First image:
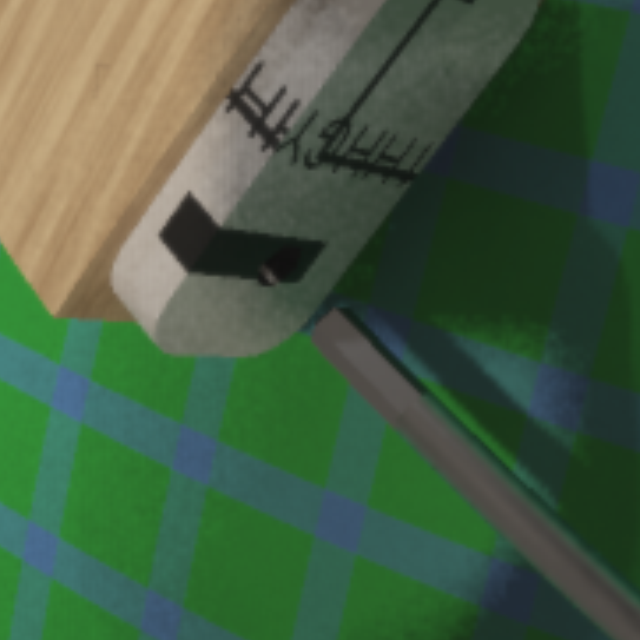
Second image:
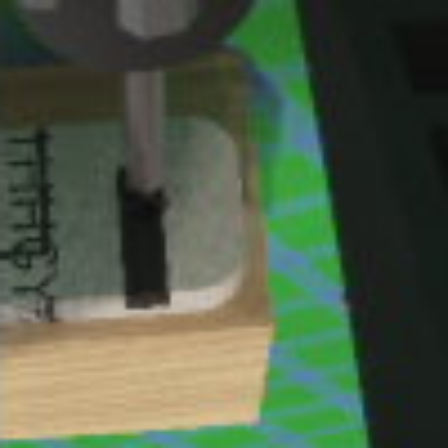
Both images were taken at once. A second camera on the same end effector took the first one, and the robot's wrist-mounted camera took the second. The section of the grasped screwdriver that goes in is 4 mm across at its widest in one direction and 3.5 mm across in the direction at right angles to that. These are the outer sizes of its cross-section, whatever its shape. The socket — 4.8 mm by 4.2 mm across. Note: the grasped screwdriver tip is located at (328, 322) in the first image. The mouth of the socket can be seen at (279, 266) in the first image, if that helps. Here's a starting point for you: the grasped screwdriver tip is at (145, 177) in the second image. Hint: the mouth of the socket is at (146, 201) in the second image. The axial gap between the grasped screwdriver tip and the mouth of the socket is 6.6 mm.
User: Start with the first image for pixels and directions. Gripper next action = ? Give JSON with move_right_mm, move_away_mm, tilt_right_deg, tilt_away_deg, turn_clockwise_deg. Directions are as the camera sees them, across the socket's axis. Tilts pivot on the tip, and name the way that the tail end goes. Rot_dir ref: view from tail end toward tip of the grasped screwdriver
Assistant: {"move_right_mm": 0.1, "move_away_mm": 0.3, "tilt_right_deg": -1, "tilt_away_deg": -2, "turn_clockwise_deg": 0}
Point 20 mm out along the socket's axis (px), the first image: (444, 445)
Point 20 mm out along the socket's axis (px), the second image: (143, 115)
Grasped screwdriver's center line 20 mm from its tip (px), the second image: (140, 79)
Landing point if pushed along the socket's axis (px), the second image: (146, 204)
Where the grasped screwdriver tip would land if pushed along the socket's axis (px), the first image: (277, 265)

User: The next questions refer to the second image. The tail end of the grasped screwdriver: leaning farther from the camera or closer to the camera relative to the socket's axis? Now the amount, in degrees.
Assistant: 2° farther

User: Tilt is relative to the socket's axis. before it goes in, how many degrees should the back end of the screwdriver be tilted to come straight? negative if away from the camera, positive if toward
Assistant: +2°
